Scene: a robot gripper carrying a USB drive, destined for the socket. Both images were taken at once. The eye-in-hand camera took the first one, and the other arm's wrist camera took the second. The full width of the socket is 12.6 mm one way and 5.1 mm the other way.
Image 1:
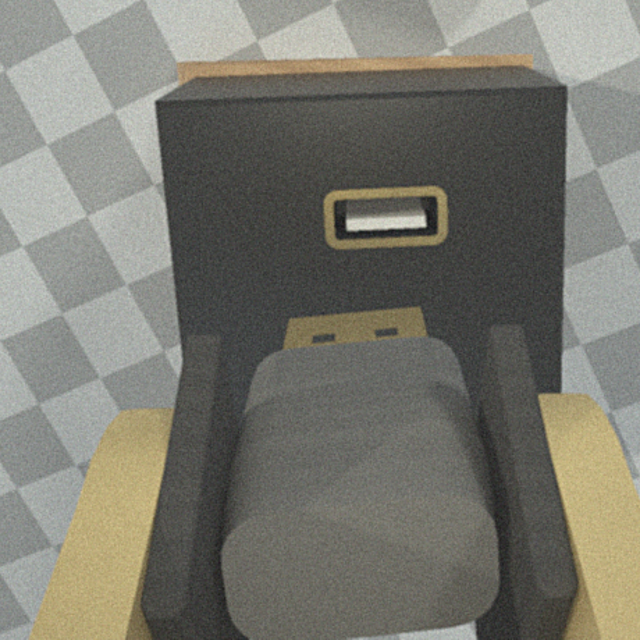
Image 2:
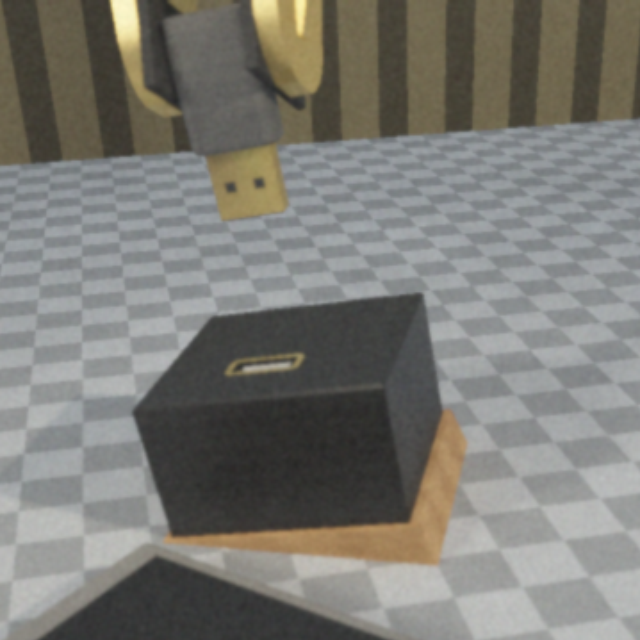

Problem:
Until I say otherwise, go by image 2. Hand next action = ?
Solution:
Twist the USB drive 3° clockwise, as seen from its tail end. Shift the USB drive 4.9 mm left and 1.9 mm towards the camera. Then slide it straight in.
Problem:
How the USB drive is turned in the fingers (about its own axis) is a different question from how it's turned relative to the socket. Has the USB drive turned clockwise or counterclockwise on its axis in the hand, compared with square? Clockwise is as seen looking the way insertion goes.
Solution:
Counterclockwise
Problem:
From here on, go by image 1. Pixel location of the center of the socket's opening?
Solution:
(386, 217)
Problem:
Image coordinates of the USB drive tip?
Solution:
(357, 335)
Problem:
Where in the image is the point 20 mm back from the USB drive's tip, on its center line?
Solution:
(359, 444)
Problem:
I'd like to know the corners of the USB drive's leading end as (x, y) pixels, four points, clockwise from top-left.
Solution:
(288, 318), (420, 305), (424, 351), (293, 364)
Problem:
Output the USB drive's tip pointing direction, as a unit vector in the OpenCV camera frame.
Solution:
[-0.07, -0.25, 0.97]
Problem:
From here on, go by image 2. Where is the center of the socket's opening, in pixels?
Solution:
(264, 364)
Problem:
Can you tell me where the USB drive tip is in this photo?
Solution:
(255, 213)
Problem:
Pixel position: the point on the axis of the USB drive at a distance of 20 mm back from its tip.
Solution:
(228, 97)
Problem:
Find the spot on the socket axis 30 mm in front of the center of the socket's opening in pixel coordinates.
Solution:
(226, 208)
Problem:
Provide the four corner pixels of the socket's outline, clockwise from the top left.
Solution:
(237, 362), (299, 356), (292, 366), (230, 373)
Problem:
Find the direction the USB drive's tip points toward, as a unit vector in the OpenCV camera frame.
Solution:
[0.18, 0.84, 0.51]
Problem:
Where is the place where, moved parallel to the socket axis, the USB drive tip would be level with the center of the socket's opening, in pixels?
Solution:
(288, 355)
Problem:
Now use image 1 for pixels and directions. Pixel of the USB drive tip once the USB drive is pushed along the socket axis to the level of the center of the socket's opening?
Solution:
(354, 246)
